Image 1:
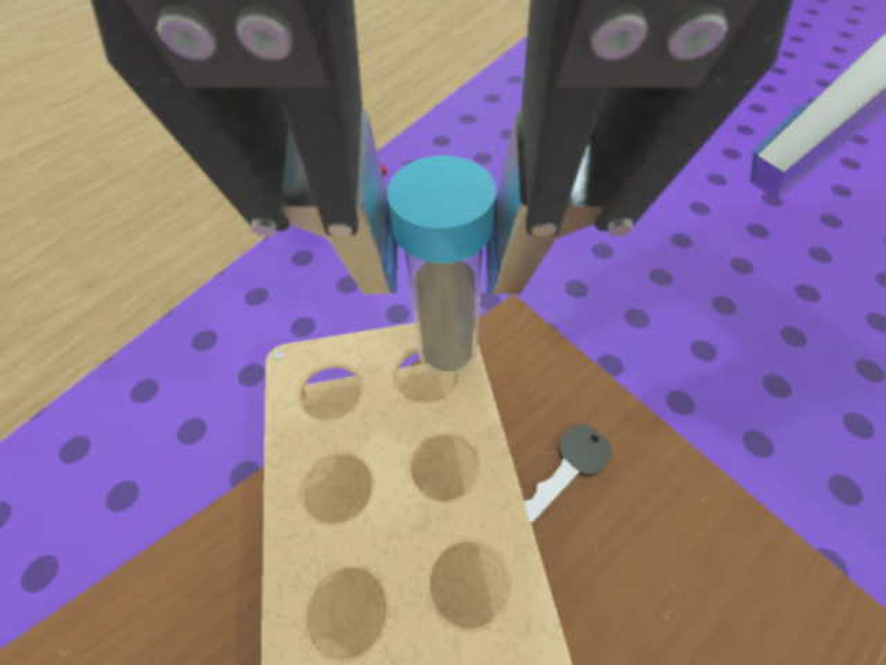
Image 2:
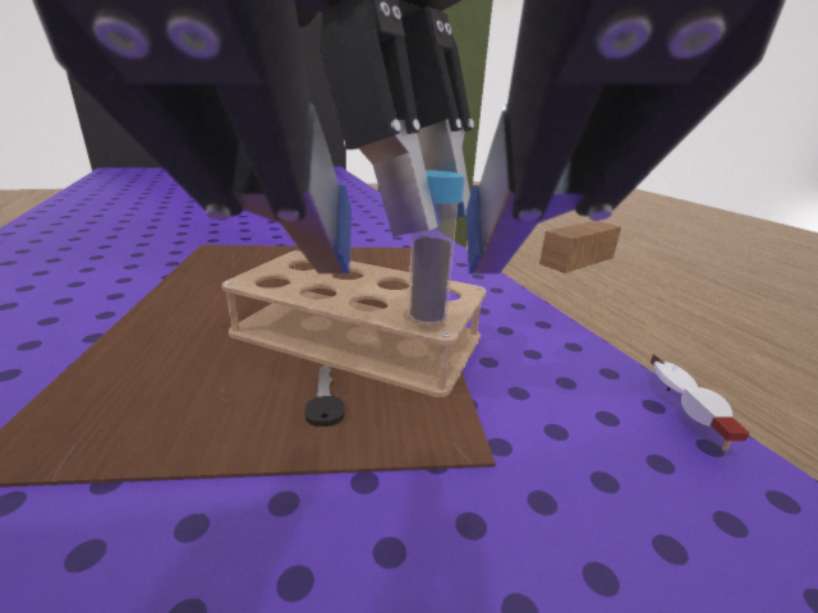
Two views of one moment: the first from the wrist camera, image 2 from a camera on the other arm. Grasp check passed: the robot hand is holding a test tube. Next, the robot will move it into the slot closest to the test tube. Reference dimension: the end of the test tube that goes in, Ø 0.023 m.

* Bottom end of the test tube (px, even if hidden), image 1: (447, 351)
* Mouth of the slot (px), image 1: (425, 373)
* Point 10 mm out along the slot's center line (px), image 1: (424, 360)
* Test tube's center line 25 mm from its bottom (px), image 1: (446, 315)
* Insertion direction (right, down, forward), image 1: [0.00, 0.57, 0.82]
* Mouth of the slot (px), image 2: (424, 314)
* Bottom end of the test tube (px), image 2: (427, 316)
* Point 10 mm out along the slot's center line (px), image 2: (425, 299)
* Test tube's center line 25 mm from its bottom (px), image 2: (430, 275)
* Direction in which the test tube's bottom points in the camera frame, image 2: [-0.05, 0.92, 0.40]
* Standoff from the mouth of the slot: 4.7 mm
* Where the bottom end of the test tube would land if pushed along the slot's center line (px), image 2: (426, 323)
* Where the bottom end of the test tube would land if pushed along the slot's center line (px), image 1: (447, 358)
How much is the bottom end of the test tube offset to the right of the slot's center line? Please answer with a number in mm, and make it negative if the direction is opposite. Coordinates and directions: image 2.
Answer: 1.7
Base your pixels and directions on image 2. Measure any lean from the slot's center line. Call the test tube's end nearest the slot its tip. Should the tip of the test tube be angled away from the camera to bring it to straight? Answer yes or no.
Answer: yes
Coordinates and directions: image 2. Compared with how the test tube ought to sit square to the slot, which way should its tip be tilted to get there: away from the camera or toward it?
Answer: Away from the camera
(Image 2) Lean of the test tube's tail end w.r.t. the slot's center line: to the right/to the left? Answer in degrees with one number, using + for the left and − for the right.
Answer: 0
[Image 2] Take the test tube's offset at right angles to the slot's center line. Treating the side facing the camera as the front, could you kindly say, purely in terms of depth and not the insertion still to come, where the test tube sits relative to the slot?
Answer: In front of it
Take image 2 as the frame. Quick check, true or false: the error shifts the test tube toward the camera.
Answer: True
